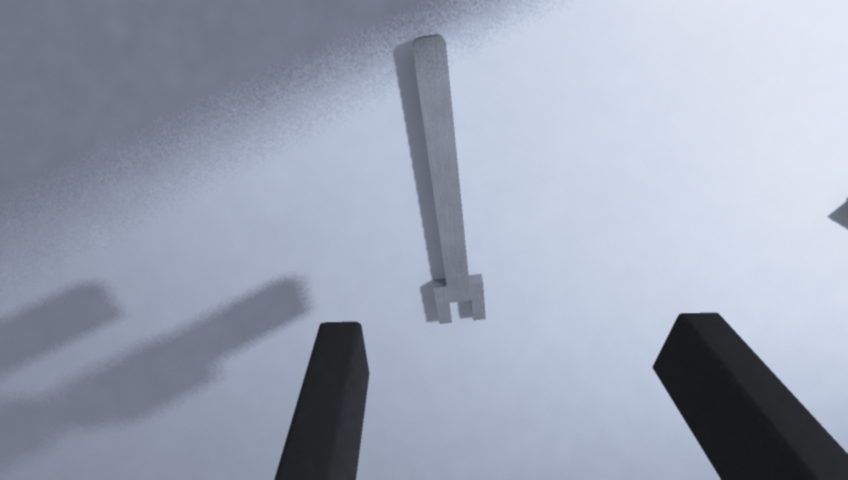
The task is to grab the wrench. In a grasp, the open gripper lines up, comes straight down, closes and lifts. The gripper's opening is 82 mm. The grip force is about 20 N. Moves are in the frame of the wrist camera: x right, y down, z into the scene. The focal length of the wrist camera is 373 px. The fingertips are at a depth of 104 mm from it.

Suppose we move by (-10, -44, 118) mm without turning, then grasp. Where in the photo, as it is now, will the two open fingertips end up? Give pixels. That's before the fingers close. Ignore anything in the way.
(380, 216) and (518, 213)

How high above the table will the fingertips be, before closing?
5 mm

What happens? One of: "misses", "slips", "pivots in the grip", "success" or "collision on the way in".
success

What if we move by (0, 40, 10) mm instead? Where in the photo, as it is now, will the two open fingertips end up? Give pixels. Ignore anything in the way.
(371, 467) and (639, 461)

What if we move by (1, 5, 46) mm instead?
(387, 326) and (591, 321)

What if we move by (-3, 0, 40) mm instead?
(373, 317) and (586, 312)

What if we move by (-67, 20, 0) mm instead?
(124, 417) and (419, 410)

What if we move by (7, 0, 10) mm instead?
(392, 337) and (662, 331)
